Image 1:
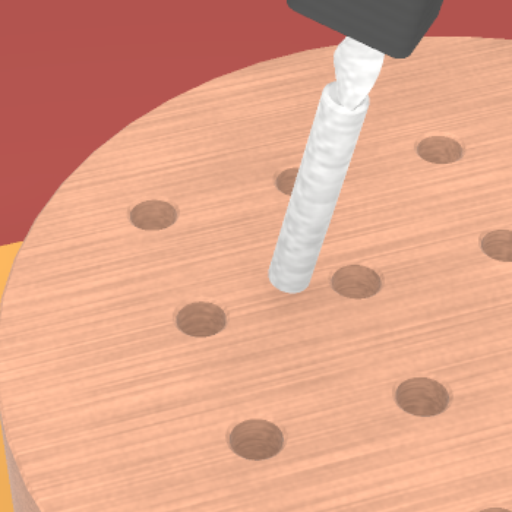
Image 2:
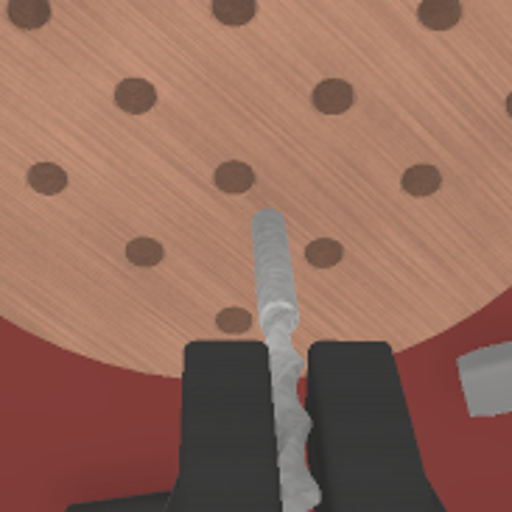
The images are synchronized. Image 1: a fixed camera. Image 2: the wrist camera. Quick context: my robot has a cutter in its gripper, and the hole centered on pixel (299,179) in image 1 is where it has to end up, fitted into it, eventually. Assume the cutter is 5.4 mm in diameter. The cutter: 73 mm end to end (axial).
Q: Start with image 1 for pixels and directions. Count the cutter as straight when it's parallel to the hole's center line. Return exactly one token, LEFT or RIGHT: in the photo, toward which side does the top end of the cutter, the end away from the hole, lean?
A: RIGHT
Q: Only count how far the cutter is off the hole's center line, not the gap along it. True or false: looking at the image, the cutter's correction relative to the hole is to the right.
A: True
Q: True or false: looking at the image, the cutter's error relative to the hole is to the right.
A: False
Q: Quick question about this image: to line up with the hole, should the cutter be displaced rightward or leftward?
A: It should be displaced rightward.
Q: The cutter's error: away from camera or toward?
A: Toward the camera.
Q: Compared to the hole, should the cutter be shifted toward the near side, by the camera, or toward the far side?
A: Toward the far side, 21 mm.
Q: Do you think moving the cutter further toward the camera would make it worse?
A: Yes
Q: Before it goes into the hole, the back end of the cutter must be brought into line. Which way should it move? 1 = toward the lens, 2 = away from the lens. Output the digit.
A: 2
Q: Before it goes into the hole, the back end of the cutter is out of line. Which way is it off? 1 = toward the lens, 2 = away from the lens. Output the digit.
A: 1
